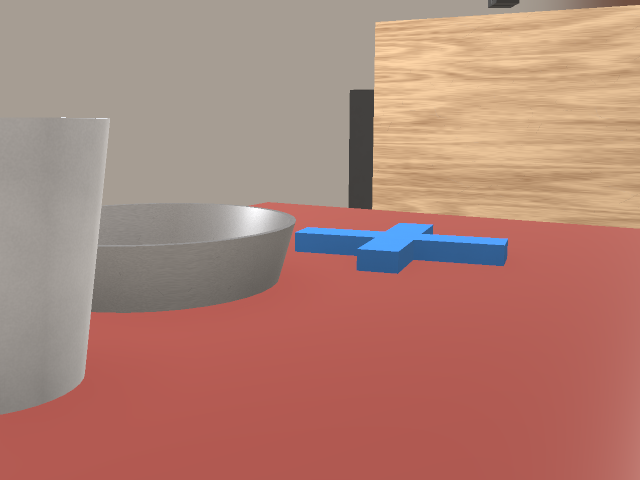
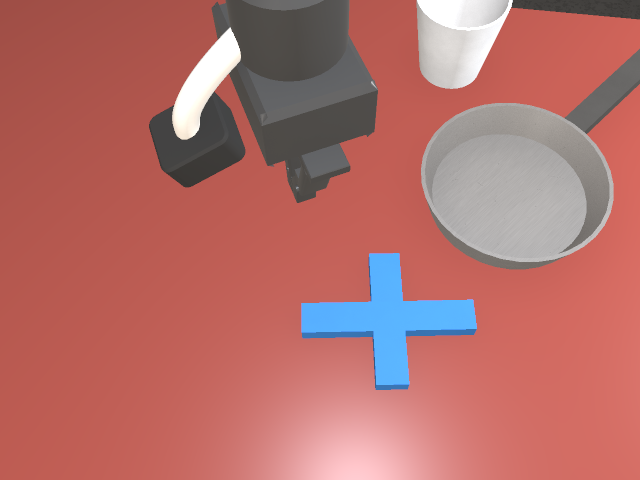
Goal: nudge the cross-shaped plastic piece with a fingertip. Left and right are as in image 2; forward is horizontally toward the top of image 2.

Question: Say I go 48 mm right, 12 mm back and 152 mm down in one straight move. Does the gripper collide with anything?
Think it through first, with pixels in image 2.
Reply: Path of the gripper's tip: (301, 188) to (366, 298)
Height above the table: 154 mm to 2 mm
After 148 mm, a finger hits the cross-shaped plastic piece at (371, 293).
Answer: Yes.
